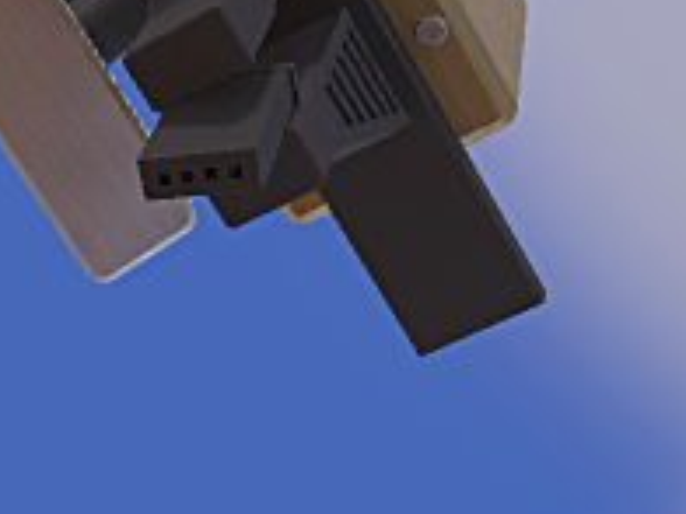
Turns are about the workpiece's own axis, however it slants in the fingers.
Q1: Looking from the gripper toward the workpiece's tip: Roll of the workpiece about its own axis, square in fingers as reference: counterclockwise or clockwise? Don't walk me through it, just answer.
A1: Counterclockwise
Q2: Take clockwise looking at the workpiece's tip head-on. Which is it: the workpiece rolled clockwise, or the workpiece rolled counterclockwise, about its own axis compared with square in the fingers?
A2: Clockwise
